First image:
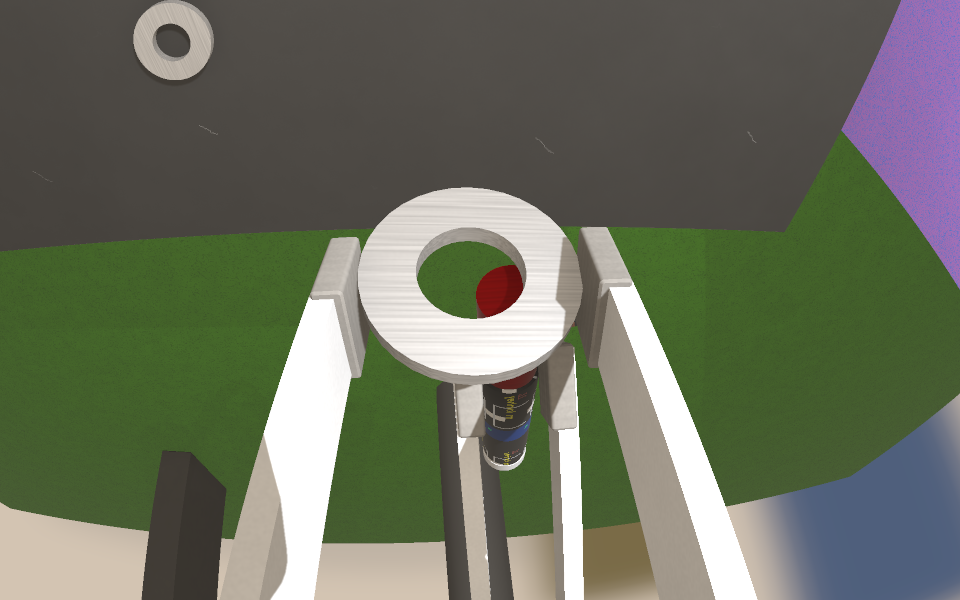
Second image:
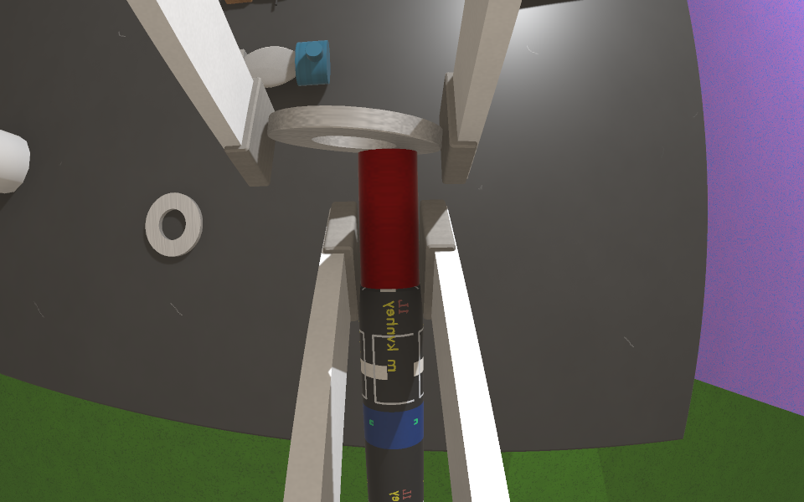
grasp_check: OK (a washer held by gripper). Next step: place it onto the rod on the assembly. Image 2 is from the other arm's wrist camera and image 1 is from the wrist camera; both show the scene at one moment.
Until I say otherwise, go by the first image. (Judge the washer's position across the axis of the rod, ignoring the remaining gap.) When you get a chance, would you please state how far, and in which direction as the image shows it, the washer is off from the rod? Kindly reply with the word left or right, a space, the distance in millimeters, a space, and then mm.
left 9 mm

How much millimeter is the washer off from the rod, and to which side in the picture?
9 mm to the left

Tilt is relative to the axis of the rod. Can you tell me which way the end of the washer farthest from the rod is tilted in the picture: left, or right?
Right

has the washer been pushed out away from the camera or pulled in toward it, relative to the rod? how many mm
pushed out away from the camera, 1 mm
